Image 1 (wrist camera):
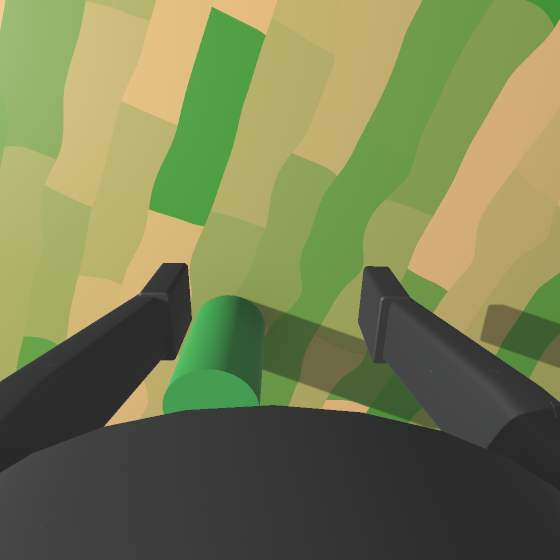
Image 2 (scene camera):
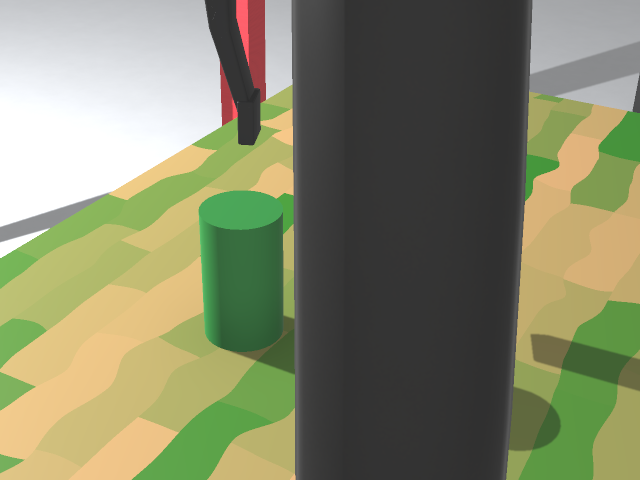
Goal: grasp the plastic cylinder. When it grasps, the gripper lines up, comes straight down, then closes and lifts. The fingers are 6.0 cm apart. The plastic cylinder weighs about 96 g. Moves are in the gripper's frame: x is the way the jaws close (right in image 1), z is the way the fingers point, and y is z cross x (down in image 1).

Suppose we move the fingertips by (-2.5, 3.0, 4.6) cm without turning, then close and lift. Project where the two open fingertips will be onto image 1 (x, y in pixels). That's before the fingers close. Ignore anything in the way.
(162, 308) and (286, 310)

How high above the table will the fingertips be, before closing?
4.1 cm

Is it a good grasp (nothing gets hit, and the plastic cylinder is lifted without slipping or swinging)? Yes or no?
No

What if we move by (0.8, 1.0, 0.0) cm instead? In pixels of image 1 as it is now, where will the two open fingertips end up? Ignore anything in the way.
(213, 317) and (379, 319)

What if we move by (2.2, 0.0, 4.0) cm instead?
(257, 256) and (391, 258)
